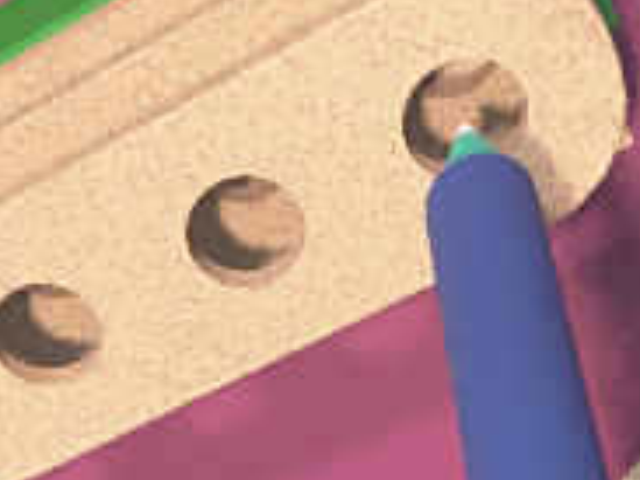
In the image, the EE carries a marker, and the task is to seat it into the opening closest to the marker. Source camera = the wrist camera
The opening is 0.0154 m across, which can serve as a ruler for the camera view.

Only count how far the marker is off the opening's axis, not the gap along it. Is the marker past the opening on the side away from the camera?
Yes
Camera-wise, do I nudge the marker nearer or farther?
nearer
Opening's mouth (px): [465, 120]
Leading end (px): [465, 128]
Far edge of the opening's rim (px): [477, 177]
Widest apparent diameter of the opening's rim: 132 px
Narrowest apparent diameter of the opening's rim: 117 px
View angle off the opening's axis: 26°
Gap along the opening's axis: 0.2 mm
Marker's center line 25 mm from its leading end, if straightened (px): [487, 230]
